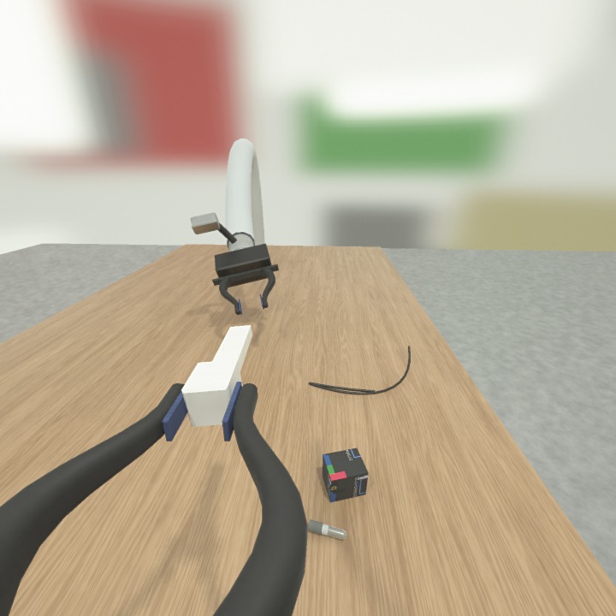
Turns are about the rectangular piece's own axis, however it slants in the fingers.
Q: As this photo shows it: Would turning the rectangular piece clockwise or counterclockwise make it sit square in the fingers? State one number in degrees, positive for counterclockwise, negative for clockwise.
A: -5
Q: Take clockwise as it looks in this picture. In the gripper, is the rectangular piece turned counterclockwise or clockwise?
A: counterclockwise
